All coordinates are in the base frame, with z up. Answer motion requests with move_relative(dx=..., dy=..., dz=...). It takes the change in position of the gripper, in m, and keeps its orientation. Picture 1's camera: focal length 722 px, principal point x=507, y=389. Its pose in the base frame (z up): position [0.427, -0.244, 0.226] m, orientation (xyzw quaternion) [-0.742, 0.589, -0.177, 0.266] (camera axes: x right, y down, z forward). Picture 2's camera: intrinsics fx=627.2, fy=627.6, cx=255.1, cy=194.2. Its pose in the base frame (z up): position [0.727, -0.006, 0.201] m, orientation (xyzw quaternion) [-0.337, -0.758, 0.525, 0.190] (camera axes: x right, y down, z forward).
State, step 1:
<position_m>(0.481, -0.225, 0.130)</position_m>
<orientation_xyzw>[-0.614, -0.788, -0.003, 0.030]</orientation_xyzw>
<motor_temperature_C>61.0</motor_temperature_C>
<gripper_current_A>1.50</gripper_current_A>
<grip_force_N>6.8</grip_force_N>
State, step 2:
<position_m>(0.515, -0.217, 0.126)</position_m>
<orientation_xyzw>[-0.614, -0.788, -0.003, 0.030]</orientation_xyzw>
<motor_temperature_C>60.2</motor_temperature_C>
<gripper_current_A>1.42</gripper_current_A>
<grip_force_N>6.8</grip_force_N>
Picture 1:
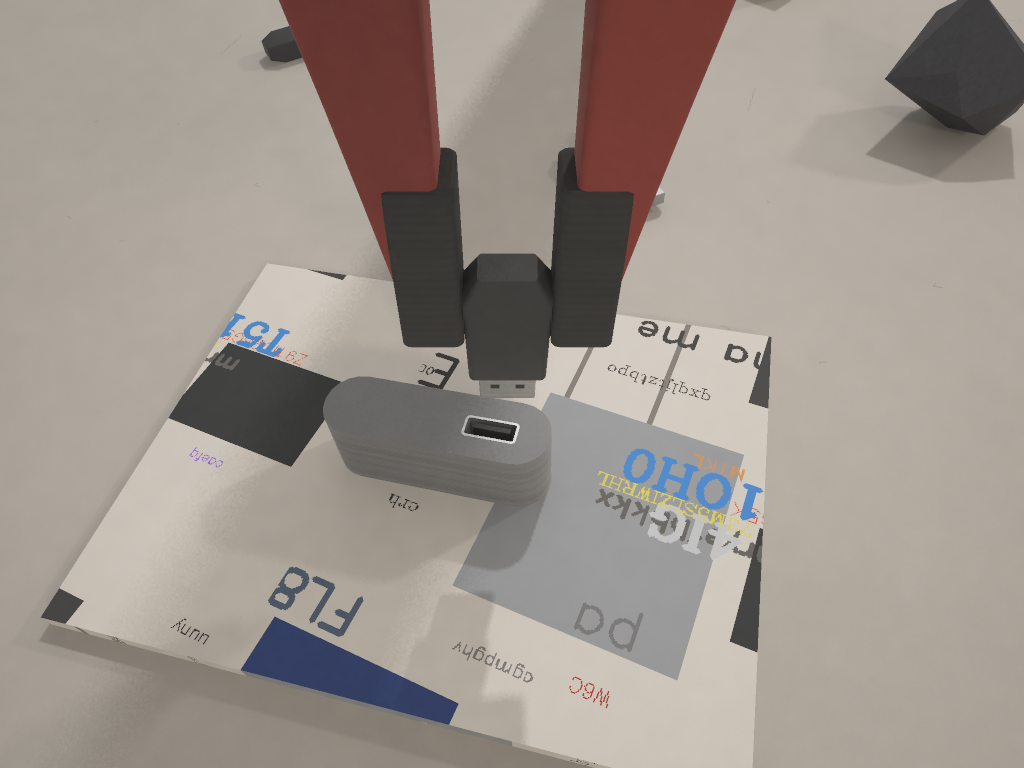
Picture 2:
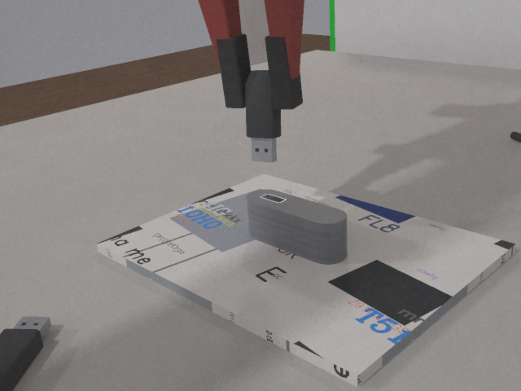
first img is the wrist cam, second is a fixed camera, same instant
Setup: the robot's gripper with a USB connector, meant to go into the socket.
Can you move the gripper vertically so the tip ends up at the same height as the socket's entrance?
move_relative(dx=0.000, dy=0.000, dz=-0.018)

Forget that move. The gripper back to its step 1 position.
move_relative(dx=-0.034, dy=-0.008, dz=0.004)

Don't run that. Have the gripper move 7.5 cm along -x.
move_relative(dx=-0.075, dy=0.000, dz=0.000)
